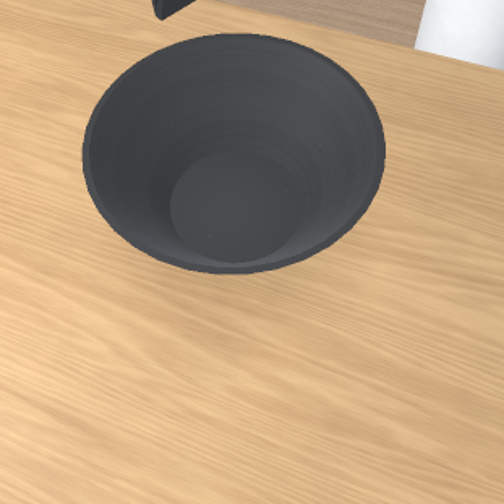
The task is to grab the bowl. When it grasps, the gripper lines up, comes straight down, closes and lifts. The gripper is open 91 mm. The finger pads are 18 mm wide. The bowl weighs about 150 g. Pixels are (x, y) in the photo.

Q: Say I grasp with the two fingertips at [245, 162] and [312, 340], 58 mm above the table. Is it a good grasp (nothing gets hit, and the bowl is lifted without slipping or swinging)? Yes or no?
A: No
